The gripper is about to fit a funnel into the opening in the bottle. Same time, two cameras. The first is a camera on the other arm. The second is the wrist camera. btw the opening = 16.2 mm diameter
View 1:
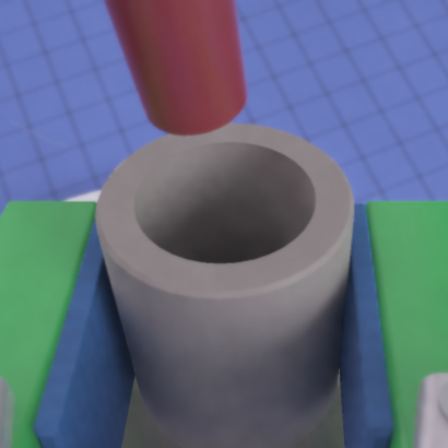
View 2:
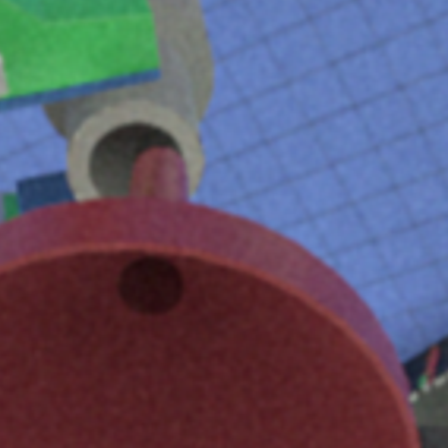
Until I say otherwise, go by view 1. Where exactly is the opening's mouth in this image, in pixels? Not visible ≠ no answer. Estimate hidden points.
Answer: (225, 198)

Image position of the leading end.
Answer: (195, 99)

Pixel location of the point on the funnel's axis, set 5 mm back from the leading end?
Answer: (183, 49)

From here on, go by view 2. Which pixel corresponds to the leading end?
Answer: (160, 173)

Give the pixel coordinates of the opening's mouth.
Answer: (136, 166)

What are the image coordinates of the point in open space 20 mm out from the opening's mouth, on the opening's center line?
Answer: (143, 230)

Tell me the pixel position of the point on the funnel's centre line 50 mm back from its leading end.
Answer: (146, 335)

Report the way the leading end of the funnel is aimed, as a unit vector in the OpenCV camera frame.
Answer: [0.06, -0.62, 0.78]

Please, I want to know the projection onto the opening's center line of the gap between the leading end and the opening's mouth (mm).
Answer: 8 mm

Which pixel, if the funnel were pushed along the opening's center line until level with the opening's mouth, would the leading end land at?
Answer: (157, 150)

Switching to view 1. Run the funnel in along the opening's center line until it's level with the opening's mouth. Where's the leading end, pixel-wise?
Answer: (203, 169)

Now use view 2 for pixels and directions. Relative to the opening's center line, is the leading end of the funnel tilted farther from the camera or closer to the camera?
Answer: farther

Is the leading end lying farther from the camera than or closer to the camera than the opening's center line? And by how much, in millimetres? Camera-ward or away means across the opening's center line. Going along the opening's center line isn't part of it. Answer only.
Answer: closer, 2 mm

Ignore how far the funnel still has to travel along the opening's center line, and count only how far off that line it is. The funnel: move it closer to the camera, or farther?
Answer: Farther

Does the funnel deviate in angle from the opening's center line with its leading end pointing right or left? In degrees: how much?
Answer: right, 6°

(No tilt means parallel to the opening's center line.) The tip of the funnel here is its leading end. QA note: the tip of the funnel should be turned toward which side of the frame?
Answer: Left
